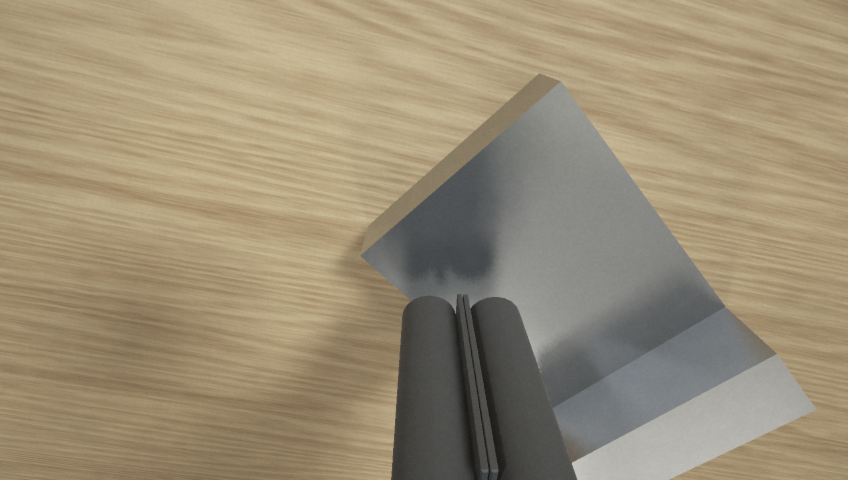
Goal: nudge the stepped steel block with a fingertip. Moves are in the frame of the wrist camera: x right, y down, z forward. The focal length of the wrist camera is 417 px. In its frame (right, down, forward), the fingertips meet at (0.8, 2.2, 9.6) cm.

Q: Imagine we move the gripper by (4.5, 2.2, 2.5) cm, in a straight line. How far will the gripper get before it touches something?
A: About 3.7 cm

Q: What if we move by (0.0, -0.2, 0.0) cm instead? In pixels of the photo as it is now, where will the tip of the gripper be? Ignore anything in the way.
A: (459, 325)
